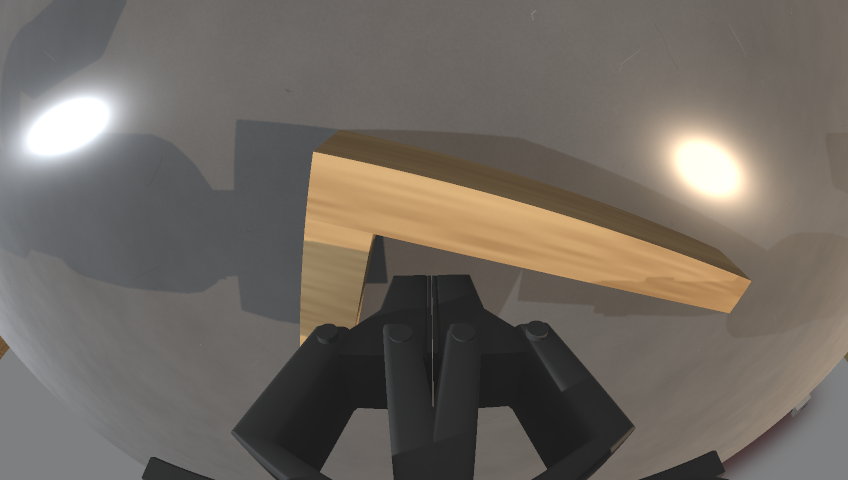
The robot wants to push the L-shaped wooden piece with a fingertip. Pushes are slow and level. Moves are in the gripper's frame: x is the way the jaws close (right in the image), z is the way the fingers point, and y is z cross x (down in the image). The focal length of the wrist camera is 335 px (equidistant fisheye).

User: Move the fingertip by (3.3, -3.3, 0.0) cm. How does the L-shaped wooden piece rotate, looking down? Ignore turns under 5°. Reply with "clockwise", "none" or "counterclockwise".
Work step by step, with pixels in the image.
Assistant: The push goes from (431, 305) to (569, 192).
In the image, it goes mostly right.
The center of mass is at (525, 253). Projected to the push's height, it's at (532, 268).
The push's line passes above the center of mass.
Pushing right, above the center of mass, turns it clockwise.
Answer: clockwise
